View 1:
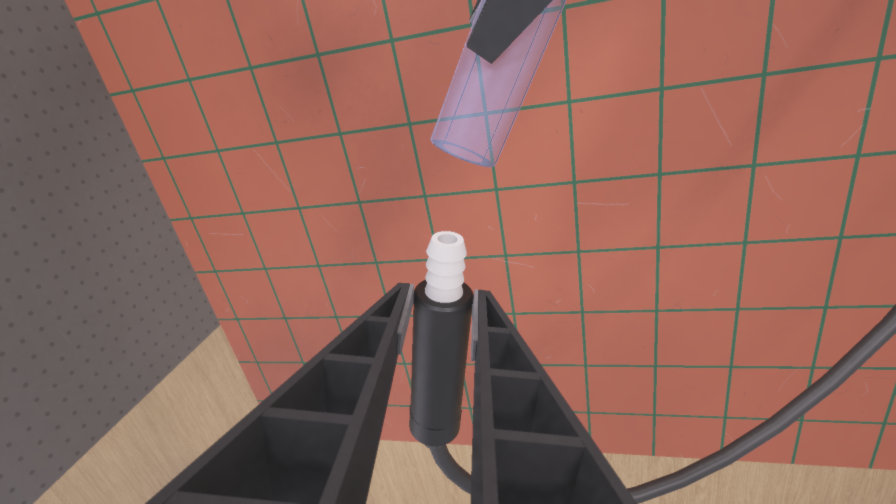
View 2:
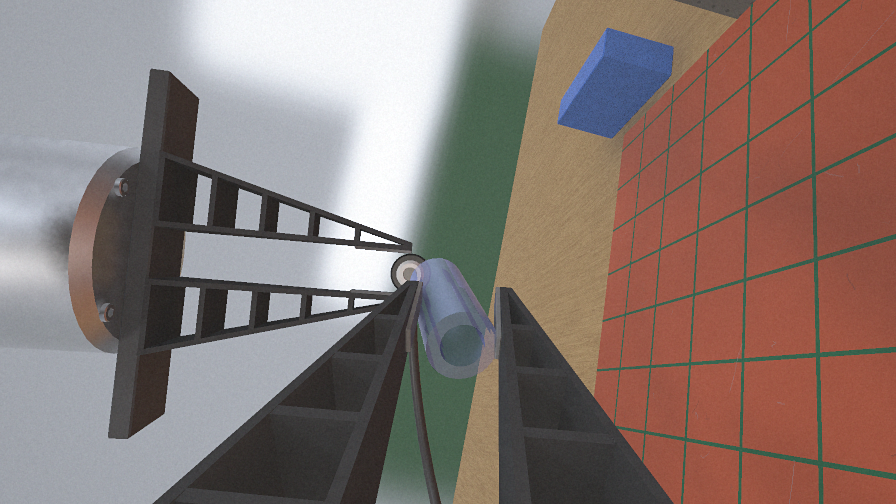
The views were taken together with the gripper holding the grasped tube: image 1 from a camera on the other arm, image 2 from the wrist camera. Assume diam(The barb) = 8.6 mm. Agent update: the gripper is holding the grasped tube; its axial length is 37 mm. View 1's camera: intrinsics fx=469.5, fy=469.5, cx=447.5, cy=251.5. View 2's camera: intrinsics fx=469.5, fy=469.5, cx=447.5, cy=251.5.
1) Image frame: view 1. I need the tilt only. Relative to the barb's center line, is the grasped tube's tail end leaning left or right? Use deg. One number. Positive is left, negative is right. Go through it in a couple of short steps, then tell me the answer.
Leading end at (462, 153)
10 mm back along its center line: (481, 105)
If it were straight, that would be at (466, 103)
The difference has a component of 15.0 px right
At about 5.08 px/mm, that's 15.0 / 5.08 = 3.0 mm
Its tail end leans asin(3.0 / 10) = 17° that way, so its leading end points left
So: -17
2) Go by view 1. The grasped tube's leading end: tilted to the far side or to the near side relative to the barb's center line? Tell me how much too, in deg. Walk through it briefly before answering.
If it were straight, the grasped tube would be seen about 71° from end-on
It's seen about 79° from end-on
Its tail end leans 79 - 71 = 8° to the far side, so its leading end points to the near side
So: 8 deg to the near side
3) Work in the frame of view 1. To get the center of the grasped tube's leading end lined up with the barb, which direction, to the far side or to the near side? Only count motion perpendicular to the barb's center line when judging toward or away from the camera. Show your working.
Leading end at (462, 153), barb at (447, 238)
Gap along the axis ≈ 16.3 mm
Pushed straight on, it lands at (457, 223)
Its miss has a component of 16.1 px to the far side
Scale that way ≈ 2.16 px/mm
Offset = 16.1 / 2.16 = 7.5 mm
So: near side
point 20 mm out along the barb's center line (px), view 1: (454, 146)
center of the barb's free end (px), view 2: (410, 274)
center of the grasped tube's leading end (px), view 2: (436, 283)
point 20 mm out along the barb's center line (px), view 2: (408, 275)
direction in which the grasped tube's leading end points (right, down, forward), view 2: [-0.16, -0.27, 0.95]
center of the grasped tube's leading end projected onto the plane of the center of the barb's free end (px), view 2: (434, 281)
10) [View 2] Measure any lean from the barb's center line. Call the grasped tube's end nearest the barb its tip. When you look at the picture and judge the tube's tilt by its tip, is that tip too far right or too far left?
The tip is too far left.
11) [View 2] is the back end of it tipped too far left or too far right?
right
